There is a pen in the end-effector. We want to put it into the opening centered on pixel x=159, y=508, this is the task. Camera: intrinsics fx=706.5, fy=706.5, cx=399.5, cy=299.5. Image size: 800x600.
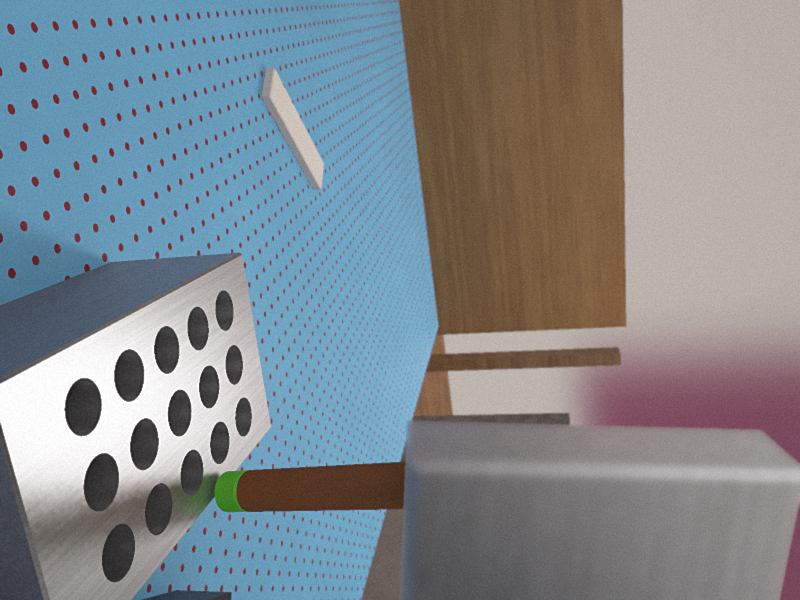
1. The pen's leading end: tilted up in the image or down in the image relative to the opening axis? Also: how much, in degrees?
down, 1°
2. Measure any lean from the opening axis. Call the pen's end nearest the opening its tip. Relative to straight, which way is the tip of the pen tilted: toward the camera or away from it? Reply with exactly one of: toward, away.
away
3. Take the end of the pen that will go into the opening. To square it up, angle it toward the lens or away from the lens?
Toward the lens
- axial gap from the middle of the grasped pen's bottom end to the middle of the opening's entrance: 1.5 mm
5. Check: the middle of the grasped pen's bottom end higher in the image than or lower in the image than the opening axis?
higher
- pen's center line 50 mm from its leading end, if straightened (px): (404, 492)
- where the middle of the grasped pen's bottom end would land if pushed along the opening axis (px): (221, 491)
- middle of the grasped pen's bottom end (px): (226, 491)
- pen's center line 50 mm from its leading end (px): (381, 486)
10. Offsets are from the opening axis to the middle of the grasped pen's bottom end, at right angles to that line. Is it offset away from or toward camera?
Away
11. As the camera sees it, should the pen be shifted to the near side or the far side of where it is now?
the near side
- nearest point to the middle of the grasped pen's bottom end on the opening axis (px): (165, 508)
